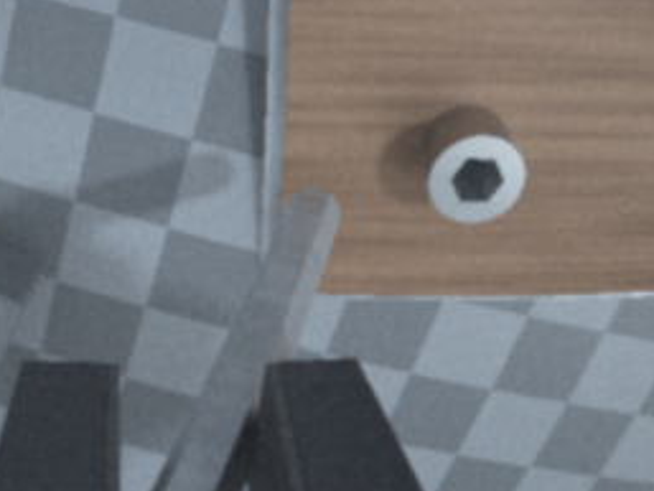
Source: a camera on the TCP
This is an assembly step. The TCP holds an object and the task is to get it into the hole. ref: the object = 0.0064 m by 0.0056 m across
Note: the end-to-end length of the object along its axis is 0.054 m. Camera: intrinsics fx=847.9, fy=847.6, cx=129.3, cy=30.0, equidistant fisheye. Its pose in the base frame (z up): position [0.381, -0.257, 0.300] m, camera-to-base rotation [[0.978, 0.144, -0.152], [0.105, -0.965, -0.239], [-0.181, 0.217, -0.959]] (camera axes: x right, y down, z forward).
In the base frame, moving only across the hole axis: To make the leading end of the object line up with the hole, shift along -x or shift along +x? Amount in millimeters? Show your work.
Move right ≈ 19.6 mm, along [0.92, 0.38, 0.04]
Move farther from the camera ≈ 4.8 mm, along [0.38, -0.92, -0.13]
x: 19.6 × 0.92 + 4.8 × 0.38 = 19.9 mm
=> 19.9 mm +x
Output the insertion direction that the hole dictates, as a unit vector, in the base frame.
[-0.02, 0.13, -0.99]
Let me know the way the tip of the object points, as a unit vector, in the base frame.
[0.19, 0.14, -0.97]
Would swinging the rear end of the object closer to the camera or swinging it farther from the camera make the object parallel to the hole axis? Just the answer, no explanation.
Farther
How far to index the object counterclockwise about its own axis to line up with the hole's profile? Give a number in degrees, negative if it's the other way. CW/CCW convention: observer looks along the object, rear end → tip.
4
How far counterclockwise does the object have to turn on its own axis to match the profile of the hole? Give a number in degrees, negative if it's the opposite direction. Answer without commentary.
4
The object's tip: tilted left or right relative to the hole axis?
Right
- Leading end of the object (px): [314, 207]
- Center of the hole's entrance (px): [477, 180]
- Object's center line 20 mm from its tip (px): [273, 312]
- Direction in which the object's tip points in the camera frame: [0.38, -0.32, 0.87]
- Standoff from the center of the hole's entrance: 5.9 mm
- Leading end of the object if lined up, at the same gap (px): [486, 206]
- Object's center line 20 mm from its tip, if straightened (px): [316, 318]
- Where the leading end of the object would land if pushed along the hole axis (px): [314, 181]
